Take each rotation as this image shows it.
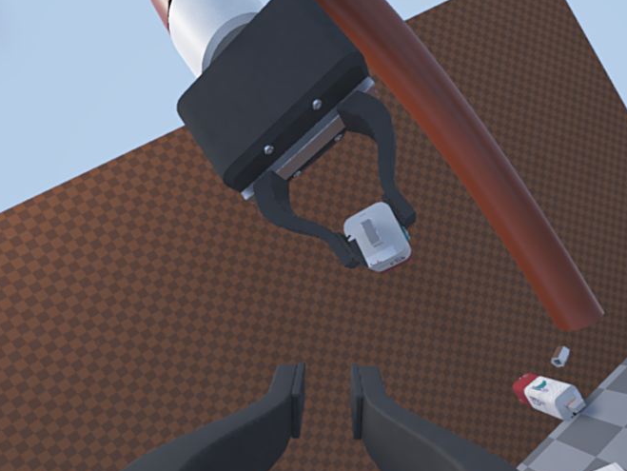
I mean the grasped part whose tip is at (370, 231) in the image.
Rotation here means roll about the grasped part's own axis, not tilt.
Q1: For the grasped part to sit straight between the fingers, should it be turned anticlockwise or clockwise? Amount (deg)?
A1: anticlockwise, 11°

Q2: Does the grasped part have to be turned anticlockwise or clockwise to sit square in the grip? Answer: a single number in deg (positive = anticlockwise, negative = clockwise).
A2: 11
